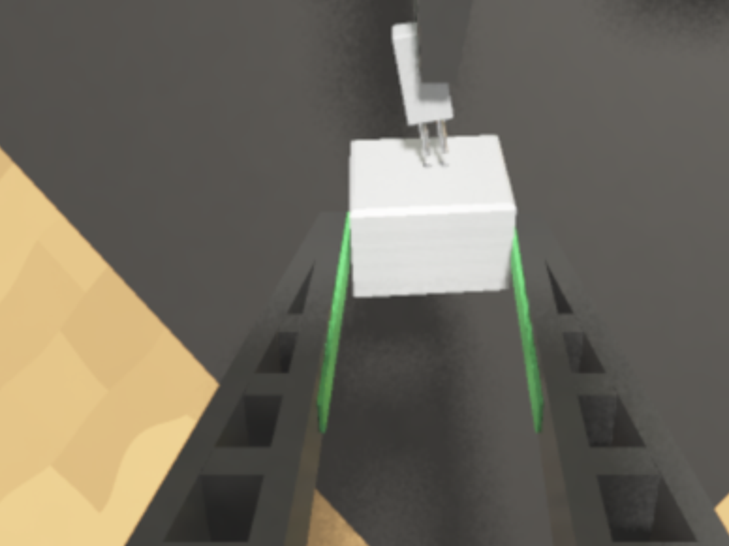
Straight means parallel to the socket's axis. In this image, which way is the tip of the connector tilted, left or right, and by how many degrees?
Right, 9 degrees
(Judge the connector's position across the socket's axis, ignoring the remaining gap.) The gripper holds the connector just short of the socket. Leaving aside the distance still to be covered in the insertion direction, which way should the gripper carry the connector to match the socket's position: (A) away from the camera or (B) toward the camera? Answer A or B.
A
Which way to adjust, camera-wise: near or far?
Far.
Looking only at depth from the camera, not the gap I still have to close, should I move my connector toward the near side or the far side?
Toward the far side.
